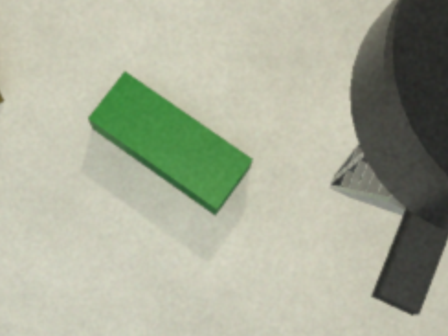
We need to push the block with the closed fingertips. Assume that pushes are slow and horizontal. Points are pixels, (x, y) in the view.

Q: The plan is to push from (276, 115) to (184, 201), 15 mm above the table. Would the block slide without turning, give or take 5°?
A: No
